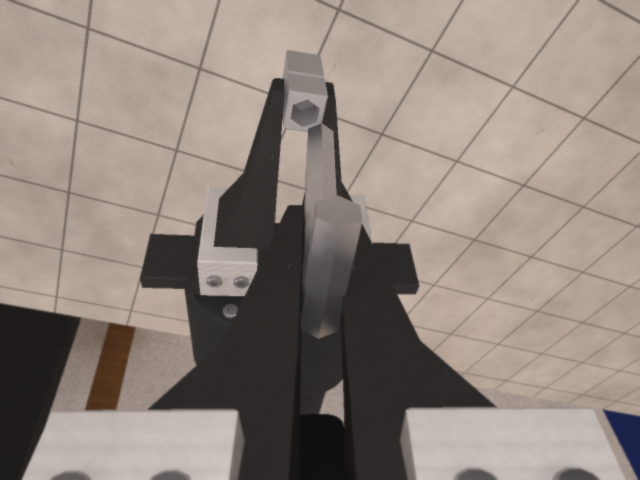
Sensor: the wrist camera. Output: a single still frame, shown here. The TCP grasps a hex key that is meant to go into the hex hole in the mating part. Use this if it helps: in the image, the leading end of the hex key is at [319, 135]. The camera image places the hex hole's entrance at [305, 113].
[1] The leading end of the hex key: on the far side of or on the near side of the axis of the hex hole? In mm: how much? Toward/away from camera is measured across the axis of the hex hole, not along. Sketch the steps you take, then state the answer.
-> Tip at [319, 135], hex hole at [305, 113]
Gap along the axis ≈ 3.3 mm
Pushed straight in, it lands at [318, 128]
Its miss has a component of 16.3 px to the far side
Scale that way ≈ 3.77 px/mm
Offset = 16.3 / 3.77 = 4.3 mm
Final answer: far side, 4.3 mm

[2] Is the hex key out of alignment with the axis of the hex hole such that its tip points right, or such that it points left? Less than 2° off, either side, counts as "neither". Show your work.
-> Tip at [319, 135]
50 mm back along its center line: [321, 293]
If it were straight, that would be at [343, 303]
The difference has a component of 20.8 px left
At about 6.32 px/mm, that's 20.8 / 6.32 = 3.3 mm
Its rear end leans asin(3.3 / 50) = 4° that way, so its tip points right
Final answer: right

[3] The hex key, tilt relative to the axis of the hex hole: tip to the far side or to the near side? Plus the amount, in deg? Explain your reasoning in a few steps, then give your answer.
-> If it were straight, the hex key would be seen about 32° from end-on
It's seen about 29° from end-on
Its rear end leans 32 - 29 = 3° to the near side, so its tip points to the far side
Final answer: far side, 3°

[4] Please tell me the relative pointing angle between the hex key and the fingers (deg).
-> 0°

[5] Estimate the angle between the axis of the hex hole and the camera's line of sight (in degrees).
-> 29°

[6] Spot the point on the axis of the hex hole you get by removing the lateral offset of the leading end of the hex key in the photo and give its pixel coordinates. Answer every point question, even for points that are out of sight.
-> [305, 120]
